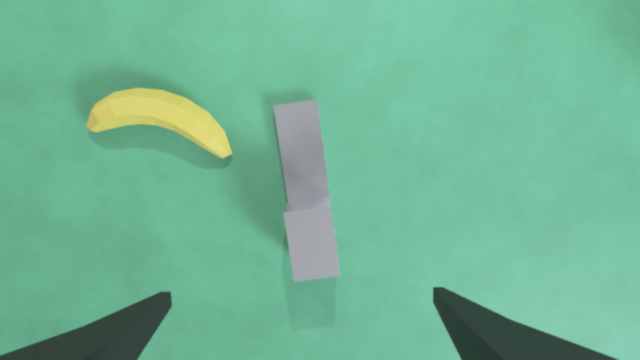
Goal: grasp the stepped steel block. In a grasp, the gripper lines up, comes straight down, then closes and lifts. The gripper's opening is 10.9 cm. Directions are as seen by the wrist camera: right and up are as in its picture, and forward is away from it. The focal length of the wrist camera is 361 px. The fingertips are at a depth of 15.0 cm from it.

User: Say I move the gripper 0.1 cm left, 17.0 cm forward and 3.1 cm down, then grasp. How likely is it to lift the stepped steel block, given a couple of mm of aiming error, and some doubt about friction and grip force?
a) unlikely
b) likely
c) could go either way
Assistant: c
